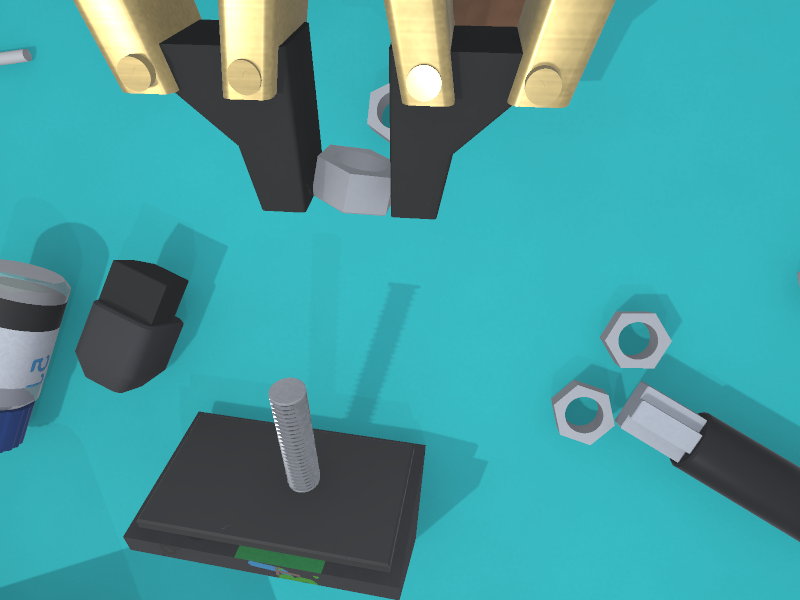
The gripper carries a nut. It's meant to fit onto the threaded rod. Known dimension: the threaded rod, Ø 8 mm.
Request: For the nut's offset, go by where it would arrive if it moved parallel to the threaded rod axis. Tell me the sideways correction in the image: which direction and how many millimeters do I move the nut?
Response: Left, 17 mm

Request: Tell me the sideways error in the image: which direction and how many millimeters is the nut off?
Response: Right, 17 mm

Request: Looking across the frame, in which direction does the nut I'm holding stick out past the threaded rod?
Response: To the right.

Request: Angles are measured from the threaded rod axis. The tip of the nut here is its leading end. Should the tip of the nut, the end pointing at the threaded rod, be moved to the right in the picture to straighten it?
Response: Yes

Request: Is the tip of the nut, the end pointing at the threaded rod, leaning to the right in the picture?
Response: No

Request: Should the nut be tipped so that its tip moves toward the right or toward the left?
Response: Its tip should move toward the right.

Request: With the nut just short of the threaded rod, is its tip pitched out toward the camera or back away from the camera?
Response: Out toward the camera

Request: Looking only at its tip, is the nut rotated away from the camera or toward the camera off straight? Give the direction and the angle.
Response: Toward the camera, 4°

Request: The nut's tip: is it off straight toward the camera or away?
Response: Toward, by 4°.

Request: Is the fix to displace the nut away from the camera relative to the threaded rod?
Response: No

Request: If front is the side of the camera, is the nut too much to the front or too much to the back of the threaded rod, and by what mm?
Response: Too much to the back, 5 mm.

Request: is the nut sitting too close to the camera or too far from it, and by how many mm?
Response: too far from the camera, 5 mm
